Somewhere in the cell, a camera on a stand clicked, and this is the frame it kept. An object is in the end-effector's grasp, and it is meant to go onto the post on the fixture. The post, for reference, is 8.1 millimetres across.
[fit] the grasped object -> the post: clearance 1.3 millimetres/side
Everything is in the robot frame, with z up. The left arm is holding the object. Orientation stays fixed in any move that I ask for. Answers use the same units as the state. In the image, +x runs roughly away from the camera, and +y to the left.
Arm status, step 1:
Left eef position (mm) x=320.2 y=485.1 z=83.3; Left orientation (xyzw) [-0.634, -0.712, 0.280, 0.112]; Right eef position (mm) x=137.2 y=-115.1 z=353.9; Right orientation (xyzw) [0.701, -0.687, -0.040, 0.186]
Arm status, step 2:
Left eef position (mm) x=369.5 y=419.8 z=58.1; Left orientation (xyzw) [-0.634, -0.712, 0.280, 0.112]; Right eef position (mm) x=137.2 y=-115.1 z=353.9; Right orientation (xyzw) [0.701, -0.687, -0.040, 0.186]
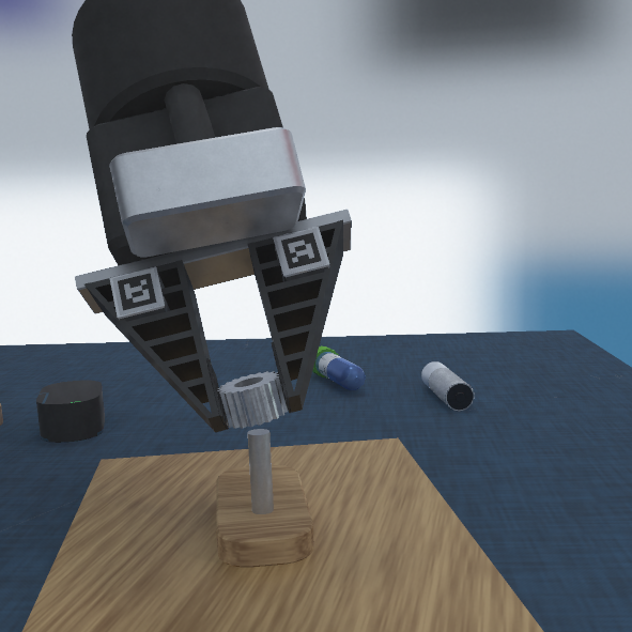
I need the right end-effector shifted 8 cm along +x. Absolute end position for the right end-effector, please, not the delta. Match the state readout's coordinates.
x=217.2 y=-115.1 z=353.9
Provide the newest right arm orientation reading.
[0.701, -0.687, -0.040, 0.186]
